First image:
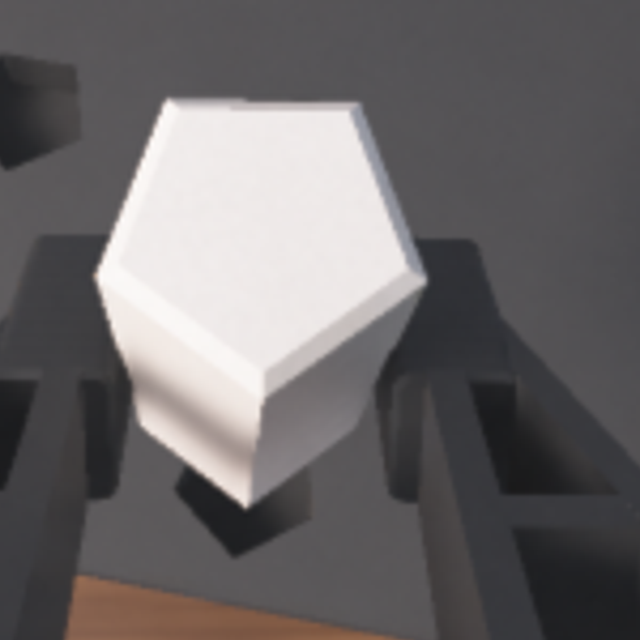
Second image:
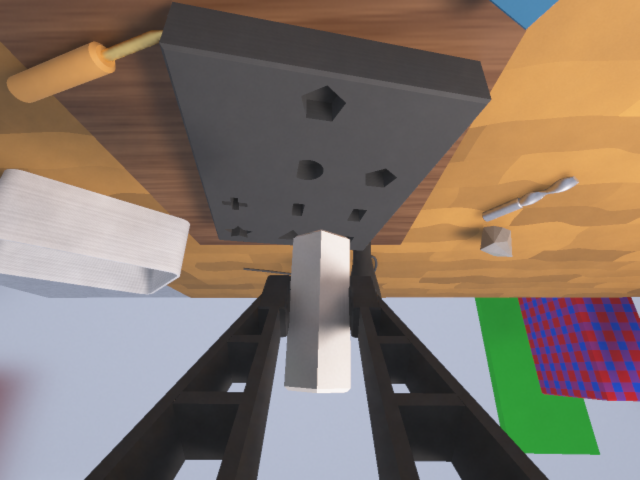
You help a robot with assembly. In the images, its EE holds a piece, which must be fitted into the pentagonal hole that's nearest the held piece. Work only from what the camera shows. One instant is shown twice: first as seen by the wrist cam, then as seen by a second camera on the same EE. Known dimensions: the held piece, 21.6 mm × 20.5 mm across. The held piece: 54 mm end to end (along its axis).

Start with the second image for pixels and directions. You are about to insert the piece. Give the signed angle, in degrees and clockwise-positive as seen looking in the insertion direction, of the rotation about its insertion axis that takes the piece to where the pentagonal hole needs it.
+10.2°

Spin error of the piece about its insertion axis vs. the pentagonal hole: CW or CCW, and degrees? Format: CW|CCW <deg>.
CCW 10.2

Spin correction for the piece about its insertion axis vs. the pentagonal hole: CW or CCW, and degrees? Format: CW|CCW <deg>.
CW 10.2
